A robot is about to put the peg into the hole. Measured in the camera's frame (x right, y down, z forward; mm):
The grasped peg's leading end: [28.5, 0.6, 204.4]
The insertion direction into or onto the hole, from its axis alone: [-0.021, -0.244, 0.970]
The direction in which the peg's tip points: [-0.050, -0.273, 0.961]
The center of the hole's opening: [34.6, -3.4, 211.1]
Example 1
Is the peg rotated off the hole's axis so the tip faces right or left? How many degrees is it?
left, 2 degrees
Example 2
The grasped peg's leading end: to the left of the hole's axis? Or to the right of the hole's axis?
left
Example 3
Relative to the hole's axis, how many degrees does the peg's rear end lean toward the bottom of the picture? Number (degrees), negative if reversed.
+2
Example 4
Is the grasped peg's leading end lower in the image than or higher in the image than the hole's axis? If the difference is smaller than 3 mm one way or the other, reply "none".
none
